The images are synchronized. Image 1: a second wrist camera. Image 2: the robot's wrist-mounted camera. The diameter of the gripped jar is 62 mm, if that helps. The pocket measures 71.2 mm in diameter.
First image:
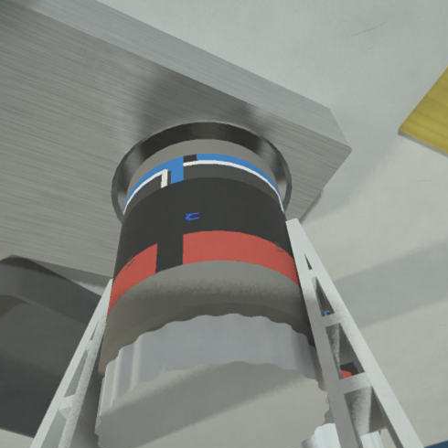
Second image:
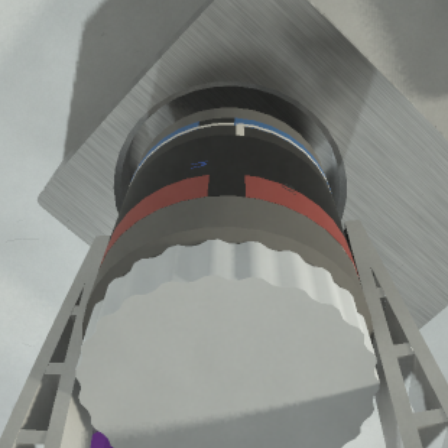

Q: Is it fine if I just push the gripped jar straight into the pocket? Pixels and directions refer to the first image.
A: Yes. It's lined up and straight, so push it straight in.
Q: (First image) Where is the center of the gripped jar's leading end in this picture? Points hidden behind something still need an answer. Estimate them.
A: [204, 198]
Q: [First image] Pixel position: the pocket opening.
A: [204, 196]
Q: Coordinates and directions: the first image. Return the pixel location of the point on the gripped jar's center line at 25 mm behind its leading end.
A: [206, 242]
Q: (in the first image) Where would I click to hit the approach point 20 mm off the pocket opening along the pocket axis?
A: [206, 230]
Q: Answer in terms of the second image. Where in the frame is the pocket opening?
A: [230, 195]
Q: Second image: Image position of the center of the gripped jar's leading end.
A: [230, 198]
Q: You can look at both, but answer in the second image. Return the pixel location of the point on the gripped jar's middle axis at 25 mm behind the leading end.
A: [229, 238]
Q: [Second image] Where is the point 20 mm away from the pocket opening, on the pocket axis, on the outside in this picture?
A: [229, 225]
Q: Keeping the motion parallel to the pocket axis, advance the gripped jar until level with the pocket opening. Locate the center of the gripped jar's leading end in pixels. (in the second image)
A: [230, 196]
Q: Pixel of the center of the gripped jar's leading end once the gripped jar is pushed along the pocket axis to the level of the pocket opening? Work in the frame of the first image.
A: [203, 195]
